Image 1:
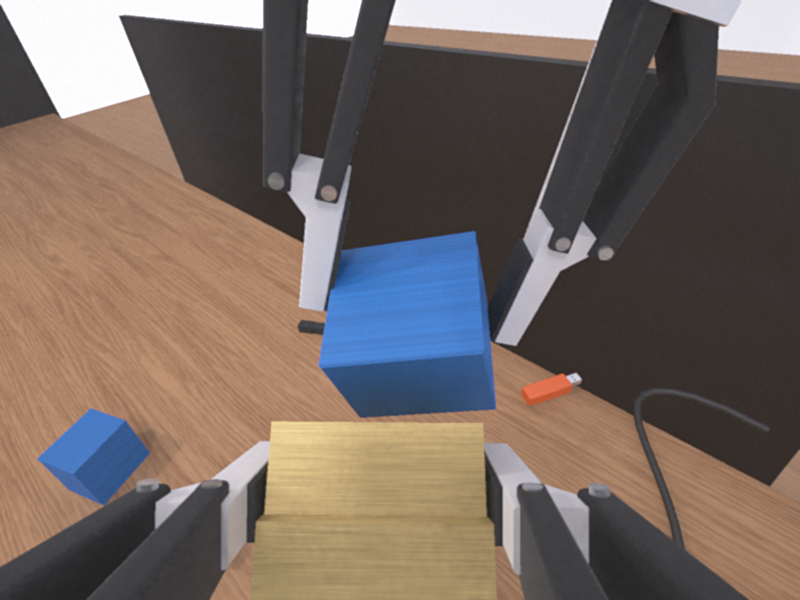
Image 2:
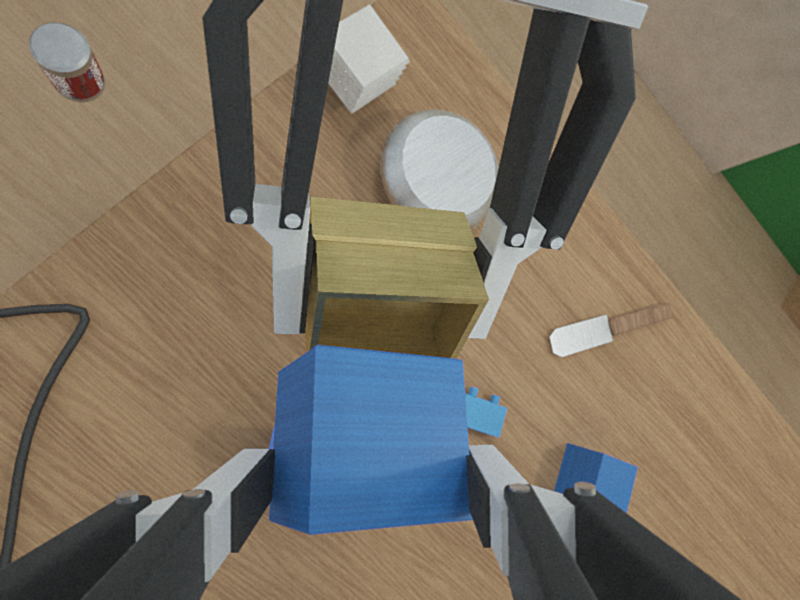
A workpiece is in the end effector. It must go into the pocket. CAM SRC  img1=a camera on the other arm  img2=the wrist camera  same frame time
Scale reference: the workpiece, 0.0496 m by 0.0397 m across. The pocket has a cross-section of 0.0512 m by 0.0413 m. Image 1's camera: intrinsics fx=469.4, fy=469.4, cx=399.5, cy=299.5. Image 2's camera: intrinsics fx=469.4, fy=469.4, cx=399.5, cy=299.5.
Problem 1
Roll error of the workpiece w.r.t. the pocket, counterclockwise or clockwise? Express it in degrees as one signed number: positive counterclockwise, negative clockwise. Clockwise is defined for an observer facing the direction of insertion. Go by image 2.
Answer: -14
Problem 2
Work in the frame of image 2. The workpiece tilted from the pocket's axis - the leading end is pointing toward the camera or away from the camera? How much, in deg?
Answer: Toward, 21°
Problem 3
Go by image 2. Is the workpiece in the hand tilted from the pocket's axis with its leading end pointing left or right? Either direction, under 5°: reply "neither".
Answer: Right
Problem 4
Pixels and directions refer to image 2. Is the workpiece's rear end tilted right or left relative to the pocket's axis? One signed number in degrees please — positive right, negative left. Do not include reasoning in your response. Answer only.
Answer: -7
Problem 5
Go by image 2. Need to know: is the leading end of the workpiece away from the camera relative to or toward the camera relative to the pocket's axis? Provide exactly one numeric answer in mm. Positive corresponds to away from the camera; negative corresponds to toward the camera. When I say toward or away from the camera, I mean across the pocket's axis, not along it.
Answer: -1.9
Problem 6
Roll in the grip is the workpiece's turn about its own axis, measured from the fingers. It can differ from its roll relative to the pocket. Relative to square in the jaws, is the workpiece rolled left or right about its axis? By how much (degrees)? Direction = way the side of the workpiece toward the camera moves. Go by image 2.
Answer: Right, 28°
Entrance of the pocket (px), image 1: (381, 422)
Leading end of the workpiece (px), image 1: (413, 390)
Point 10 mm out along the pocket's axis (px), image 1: (382, 390)
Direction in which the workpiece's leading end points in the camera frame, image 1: [-0.04, 0.80, -0.60]
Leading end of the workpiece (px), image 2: (367, 364)
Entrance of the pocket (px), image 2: (392, 339)
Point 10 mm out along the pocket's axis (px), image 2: (396, 363)
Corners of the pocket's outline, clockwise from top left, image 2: (326, 297), (479, 304), (443, 371), (313, 370)
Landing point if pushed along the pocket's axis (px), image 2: (364, 340)
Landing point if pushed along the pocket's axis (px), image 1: (413, 423)
